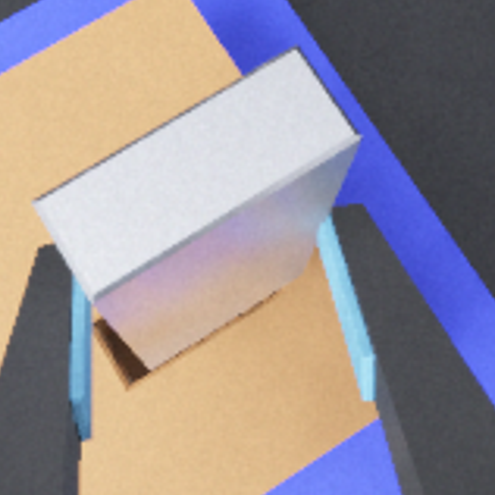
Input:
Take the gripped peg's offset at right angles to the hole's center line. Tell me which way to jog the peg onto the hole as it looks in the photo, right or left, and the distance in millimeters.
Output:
Left, 4.2 millimeters

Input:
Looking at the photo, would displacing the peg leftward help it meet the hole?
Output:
Yes

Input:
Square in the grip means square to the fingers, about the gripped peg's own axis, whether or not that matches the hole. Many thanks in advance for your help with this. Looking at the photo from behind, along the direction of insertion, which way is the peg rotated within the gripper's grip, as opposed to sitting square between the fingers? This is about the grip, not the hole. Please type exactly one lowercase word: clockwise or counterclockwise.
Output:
counterclockwise

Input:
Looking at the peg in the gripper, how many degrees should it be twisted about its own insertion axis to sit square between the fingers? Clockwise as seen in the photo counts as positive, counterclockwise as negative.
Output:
24°

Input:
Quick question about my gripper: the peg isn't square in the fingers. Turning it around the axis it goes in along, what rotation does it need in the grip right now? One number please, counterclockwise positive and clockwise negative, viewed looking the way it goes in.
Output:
-24°
